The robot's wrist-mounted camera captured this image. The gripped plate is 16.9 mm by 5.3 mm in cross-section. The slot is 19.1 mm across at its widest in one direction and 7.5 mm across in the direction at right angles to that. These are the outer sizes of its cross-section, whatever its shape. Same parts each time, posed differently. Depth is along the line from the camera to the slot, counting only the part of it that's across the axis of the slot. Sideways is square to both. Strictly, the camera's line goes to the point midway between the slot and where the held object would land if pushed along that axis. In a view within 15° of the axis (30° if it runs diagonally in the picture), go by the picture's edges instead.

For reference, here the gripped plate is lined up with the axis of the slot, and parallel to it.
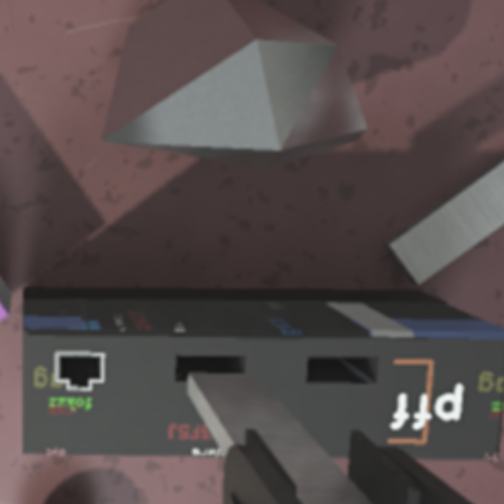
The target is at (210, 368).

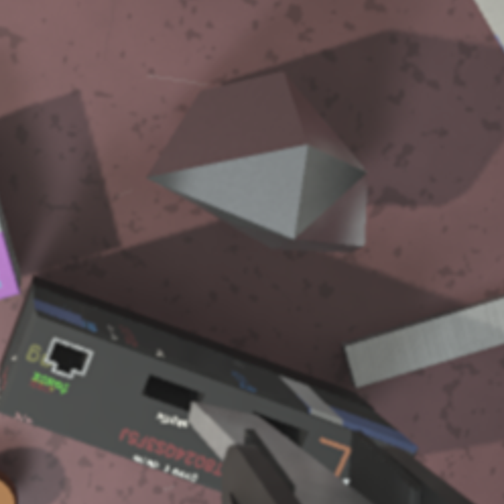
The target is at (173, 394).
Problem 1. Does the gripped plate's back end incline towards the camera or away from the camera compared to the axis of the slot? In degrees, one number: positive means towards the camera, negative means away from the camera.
7
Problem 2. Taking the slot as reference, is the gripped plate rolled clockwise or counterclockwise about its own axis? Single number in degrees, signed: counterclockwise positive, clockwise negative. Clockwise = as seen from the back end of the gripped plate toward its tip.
8
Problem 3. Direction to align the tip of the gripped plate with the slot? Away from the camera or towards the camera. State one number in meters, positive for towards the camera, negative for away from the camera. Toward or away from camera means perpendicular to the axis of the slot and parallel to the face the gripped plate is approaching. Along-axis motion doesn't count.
-0.0065
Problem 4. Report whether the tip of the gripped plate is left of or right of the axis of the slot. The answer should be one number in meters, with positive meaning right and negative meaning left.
0.0087
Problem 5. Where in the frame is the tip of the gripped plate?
(222, 418)
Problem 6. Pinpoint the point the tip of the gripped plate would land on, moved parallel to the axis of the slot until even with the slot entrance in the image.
(187, 364)
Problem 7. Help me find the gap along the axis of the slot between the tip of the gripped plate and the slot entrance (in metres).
0.0508 m

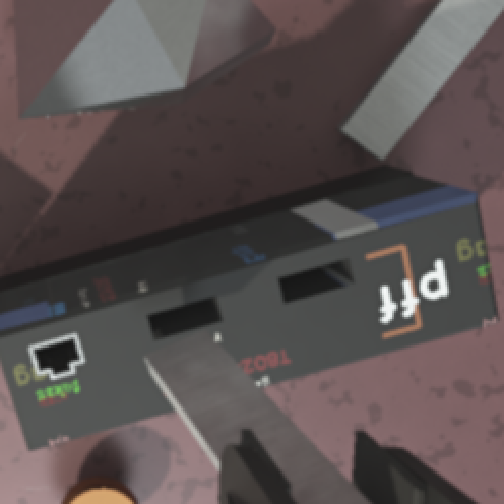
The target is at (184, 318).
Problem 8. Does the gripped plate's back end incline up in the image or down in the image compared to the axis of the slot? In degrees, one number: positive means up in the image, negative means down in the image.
-4
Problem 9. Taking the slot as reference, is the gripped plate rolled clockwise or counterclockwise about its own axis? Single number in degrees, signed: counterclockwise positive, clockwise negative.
5
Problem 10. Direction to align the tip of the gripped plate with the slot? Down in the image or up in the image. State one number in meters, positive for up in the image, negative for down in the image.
0.0051
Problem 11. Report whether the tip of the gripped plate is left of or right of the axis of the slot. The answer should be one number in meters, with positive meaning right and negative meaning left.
-0.0040
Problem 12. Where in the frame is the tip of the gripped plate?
(177, 351)
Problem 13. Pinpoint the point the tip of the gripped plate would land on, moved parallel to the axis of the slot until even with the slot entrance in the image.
(169, 336)
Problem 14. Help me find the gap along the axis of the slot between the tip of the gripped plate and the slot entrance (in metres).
0.0119 m

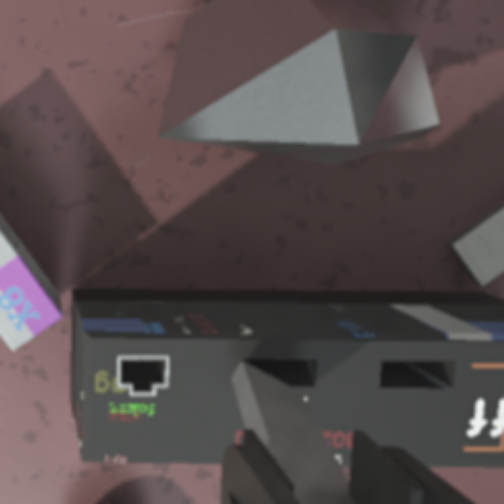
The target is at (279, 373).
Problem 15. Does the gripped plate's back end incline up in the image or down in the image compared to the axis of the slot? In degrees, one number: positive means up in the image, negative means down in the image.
0
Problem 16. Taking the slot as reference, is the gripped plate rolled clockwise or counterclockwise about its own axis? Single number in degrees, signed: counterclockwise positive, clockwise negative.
-27
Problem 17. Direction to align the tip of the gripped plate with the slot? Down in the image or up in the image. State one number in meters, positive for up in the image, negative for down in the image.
0.0017
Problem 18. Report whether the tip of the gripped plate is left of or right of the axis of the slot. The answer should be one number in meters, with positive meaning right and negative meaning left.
-0.0048
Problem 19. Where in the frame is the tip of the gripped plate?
(266, 385)
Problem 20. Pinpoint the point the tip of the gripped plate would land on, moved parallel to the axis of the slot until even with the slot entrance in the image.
(260, 379)
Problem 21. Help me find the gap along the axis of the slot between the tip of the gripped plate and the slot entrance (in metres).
0.0052 m

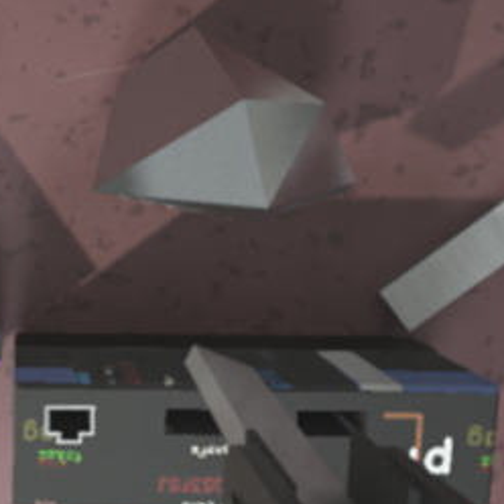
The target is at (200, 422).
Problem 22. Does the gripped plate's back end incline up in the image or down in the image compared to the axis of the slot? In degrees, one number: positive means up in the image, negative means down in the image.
-5
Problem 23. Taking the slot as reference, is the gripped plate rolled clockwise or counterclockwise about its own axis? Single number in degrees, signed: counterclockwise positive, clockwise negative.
-22
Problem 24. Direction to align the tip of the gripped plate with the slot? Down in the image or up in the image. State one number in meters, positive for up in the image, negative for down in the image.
-0.0192
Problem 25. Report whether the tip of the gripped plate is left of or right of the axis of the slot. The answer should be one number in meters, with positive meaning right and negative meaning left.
0.0020
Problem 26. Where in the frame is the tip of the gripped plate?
(219, 365)
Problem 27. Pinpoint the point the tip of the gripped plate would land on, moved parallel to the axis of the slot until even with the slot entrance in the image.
(209, 354)
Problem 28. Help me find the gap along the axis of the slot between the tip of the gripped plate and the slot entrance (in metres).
0.0117 m

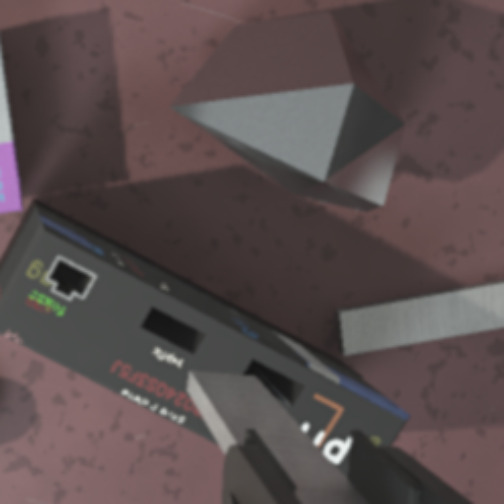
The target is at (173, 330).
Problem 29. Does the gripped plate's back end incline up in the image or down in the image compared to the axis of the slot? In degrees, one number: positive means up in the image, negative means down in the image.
2
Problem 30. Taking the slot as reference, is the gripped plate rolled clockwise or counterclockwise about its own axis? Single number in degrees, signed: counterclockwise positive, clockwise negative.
23
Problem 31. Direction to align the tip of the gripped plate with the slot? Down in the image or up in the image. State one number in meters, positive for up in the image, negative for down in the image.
0.0024
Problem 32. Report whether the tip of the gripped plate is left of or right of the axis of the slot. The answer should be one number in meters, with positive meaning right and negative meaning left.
0.0040
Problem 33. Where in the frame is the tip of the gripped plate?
(221, 383)
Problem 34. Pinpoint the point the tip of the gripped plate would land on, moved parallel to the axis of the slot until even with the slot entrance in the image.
(185, 338)
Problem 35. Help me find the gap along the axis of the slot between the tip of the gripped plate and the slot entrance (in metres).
0.0419 m

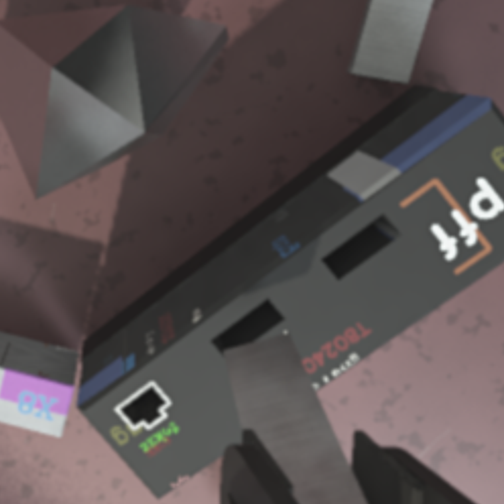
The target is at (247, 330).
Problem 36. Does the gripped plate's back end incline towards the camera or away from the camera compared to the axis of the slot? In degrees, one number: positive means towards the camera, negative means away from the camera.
-2
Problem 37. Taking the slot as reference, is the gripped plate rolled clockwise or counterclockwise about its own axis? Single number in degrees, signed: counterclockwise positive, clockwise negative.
-21
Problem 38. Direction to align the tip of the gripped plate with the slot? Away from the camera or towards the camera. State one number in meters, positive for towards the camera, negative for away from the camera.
0.0018
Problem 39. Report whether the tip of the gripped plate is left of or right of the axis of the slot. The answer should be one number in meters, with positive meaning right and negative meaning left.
0.0005
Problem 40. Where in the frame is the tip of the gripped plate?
(258, 350)
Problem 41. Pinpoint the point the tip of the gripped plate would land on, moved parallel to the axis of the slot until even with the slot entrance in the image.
(251, 335)
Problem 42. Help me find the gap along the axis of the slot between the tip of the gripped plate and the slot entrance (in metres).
0.0123 m

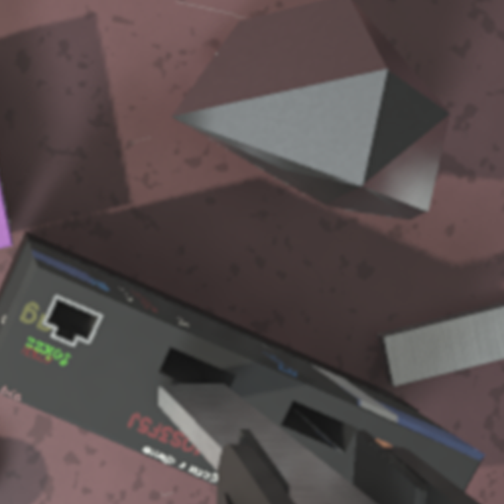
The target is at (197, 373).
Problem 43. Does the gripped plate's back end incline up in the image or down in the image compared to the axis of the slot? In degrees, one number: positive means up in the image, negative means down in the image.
2
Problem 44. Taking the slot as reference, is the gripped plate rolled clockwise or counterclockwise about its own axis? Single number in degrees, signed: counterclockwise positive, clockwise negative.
24
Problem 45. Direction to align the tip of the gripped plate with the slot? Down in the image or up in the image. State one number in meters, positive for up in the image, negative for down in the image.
0.0048
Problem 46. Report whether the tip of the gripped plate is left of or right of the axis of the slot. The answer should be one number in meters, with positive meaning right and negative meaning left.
-0.0020
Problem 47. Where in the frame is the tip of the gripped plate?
(190, 394)
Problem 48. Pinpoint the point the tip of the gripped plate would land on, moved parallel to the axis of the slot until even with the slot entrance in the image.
(188, 391)
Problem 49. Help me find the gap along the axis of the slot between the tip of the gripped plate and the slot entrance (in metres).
0.0022 m
